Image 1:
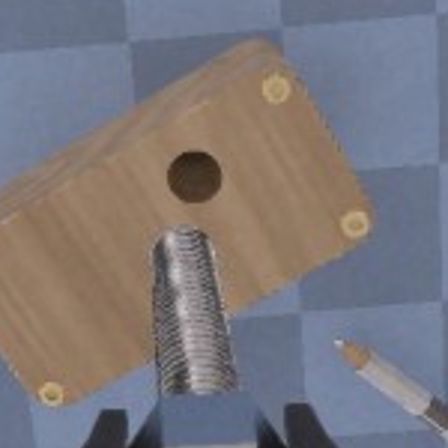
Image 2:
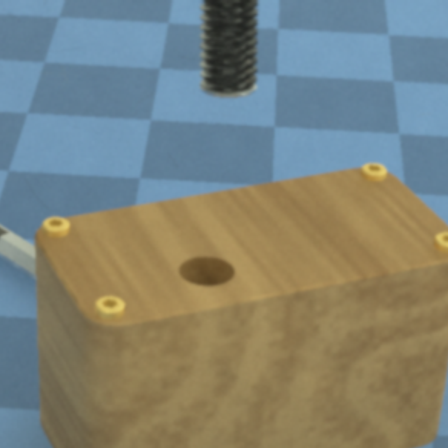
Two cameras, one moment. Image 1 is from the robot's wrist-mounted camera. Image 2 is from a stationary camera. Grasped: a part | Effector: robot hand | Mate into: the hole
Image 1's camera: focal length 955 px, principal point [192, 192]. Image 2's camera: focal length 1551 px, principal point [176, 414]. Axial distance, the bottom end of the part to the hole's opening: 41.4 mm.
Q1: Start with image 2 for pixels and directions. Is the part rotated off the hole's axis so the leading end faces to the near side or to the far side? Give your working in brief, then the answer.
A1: If it were straight, the part would be seen about 65° from end-on
It's seen about 74° from end-on
Its back end leans 74 - 65 = 9° to the far side, so its leading end points to the near side
Answer: near side

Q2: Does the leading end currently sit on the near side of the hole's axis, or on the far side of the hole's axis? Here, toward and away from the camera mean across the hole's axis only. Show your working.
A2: Image 2: leading end at [228, 89], hole at [206, 271]
Image 1: leading end at [182, 253], hole at [194, 177]
Let g be the gap along the axis, d the offset away from image 2's camera, and s the offset to the right in image 2
s ≈ 2.7 mm
In image 2 it looks 36.9 mm out along the axis: 0.85 g + 0.52 d = 36.9
In image 1 it looks 13.8 mm out along the axis: 0.26 g + 0.96 d + 0.09 s = 13.8
Solving: g = 41.7 mm, d = 2.8 mm
Answer: far side

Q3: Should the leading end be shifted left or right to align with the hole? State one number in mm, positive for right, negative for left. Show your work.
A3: Leading end at [228, 89], hole at [206, 271]
Gap along the axis ≈ 41.4 mm
Pushed straight in, it lands at [219, 264]
Its miss has a component of 12.4 px right
Scale that way ≈ 4.57 px/mm
Offset = 12.4 / 4.57 = 2.7 mm
Answer: -2.7
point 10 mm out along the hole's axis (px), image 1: [195, 189]
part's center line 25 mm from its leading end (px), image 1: [191, 327]
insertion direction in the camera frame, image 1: [0.00, -0.27, 0.96]
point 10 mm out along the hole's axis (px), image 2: [208, 231]
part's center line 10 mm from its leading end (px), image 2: [228, 40]
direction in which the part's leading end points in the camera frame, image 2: [0.01, 0.88, 0.47]
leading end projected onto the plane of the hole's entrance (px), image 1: [184, 191]
